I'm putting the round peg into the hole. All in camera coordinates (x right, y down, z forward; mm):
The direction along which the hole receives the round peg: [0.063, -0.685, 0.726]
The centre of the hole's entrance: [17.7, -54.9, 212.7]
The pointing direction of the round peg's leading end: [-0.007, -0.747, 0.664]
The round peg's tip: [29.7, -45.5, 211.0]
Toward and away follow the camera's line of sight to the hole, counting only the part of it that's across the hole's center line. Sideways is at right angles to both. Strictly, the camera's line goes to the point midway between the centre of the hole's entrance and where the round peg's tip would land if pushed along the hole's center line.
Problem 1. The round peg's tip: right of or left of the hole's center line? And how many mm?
right, 11.8 mm
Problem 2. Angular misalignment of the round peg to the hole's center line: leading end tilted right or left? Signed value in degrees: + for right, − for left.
-3
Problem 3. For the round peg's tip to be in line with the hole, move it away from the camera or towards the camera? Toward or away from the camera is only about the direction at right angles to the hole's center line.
towards
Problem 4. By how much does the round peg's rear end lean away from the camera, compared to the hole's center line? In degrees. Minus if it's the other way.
5
